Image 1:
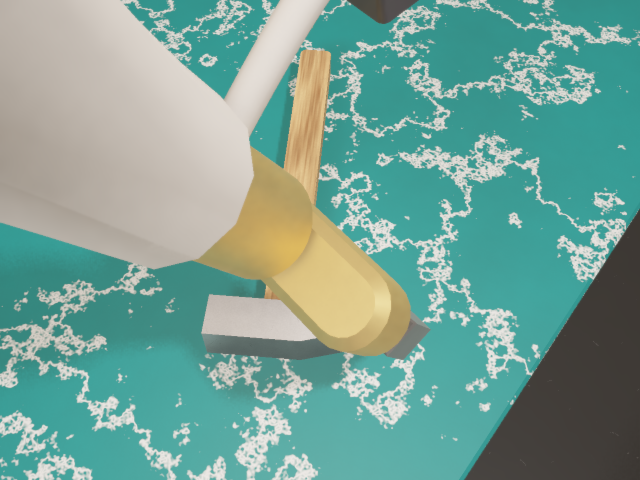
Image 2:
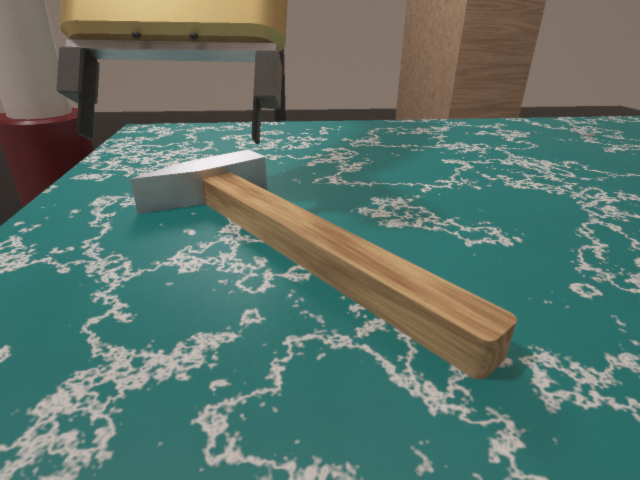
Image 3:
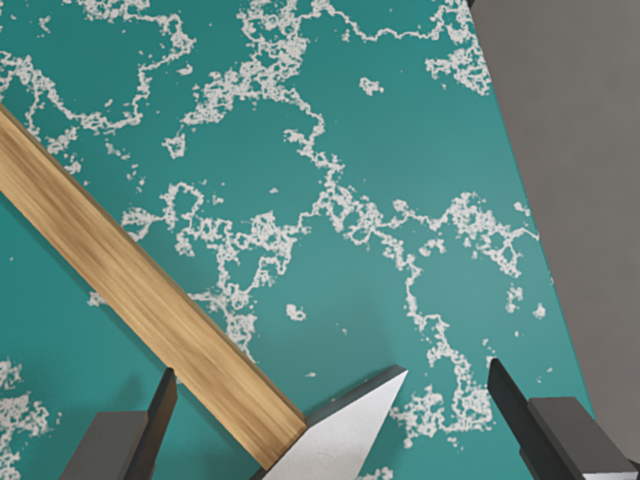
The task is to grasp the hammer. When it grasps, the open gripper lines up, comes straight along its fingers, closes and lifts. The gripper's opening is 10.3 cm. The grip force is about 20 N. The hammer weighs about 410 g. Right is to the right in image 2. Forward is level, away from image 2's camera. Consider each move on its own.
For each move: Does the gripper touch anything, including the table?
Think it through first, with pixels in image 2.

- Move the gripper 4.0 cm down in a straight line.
Path of the gripper's tip: [169, 138] to [179, 200]
Height above the table: 5.2 cm to 1.1 cm
After 3.1 cm, a finger hits the hammer at [260, 190].
Answer: Yes

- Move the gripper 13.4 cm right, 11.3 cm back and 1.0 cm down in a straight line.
Path of the gripper's tip: [169, 138] to [431, 245]
Height above the table: 5.2 cm to 4.1 cm
Nothing is in the way.
Answer: No

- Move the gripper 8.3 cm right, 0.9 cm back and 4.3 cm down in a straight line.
Path of the gripper's tip: [169, 138] to [306, 210]
Height above the table: 5.2 cm to 0.9 cm
After 8.5 cm, a finger hits the hammer at [216, 187].
Answer: Yes
